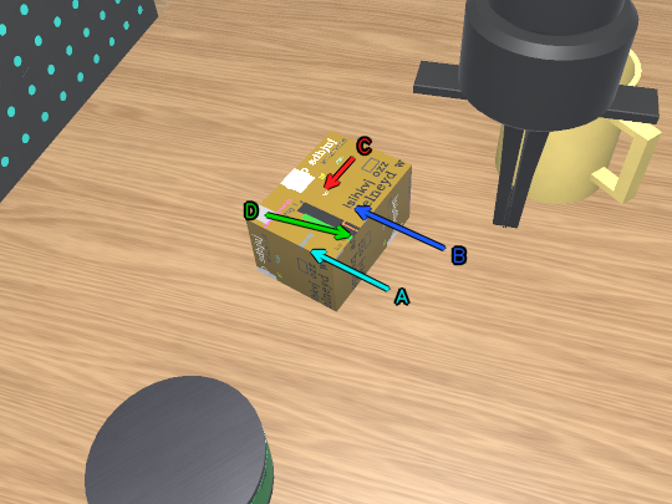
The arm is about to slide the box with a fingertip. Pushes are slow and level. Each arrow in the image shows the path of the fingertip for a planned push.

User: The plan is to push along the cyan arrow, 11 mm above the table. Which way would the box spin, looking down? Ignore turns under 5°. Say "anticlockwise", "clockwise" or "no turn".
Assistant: clockwise
